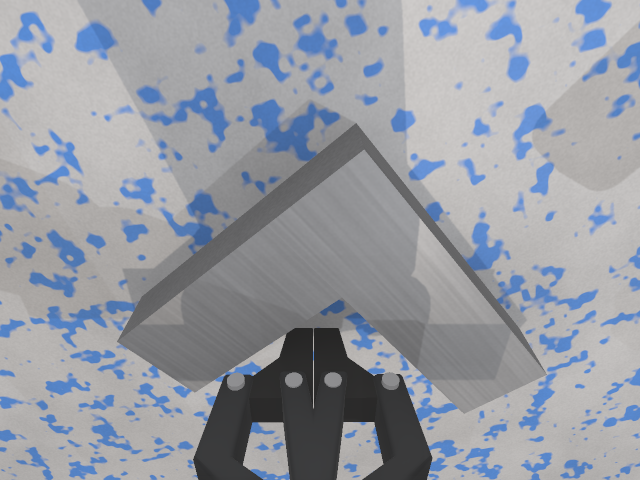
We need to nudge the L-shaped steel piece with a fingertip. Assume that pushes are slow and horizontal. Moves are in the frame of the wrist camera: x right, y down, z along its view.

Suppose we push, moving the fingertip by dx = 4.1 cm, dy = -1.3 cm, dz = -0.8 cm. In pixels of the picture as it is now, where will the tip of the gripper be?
[451, 300]

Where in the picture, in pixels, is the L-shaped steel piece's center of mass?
[345, 290]

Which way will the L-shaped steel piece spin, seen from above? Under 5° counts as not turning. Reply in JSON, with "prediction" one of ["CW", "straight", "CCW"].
{"prediction": "CCW"}
